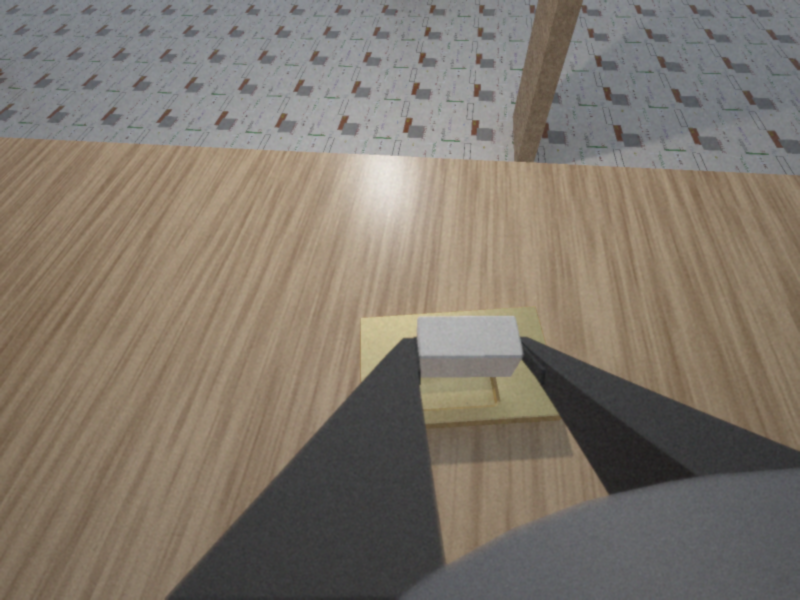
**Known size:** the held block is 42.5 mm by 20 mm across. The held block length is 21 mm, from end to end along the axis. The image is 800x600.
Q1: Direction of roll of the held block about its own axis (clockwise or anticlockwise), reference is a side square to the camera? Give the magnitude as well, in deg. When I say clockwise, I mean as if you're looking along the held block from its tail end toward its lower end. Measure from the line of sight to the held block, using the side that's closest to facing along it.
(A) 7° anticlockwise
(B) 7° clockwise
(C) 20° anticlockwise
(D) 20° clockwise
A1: C

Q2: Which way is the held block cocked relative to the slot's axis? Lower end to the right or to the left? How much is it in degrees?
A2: Left, 1°

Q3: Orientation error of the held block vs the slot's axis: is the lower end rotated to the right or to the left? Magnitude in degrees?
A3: Left, 1°

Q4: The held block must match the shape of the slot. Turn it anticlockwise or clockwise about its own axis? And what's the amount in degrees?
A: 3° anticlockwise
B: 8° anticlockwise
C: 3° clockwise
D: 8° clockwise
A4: A
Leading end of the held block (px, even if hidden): (462, 357)
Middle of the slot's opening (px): (455, 386)
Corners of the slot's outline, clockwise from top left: (414, 371), (491, 366), (498, 403), (417, 408)
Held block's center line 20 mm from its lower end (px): (468, 336)
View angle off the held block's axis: 27°
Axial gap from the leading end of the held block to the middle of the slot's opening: 43 mm
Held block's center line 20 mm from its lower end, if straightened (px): (466, 338)
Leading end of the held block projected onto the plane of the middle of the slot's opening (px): (455, 387)
